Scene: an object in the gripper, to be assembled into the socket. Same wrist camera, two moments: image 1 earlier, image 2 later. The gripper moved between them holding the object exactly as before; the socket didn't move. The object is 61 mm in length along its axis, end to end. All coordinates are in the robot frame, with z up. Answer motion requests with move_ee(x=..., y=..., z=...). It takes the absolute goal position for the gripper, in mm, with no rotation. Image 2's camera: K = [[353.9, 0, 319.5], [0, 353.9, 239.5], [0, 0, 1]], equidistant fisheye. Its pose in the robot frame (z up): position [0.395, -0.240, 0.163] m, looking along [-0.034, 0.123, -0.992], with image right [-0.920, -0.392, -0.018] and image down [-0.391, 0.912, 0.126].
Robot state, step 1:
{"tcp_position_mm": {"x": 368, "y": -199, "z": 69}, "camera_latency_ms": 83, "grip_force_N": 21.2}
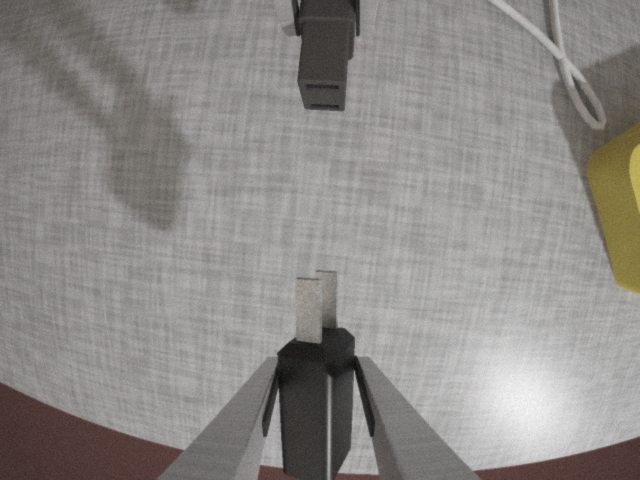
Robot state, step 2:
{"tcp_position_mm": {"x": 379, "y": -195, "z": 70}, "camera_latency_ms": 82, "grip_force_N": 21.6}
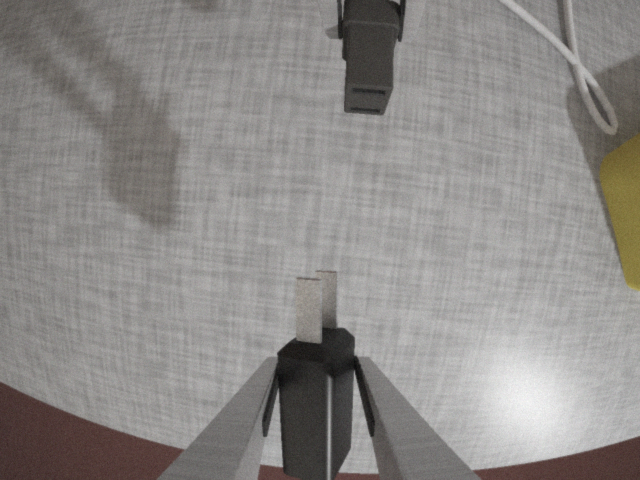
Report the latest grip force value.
21.6 N

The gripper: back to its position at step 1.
move_ee(x=368, y=-199, z=69)
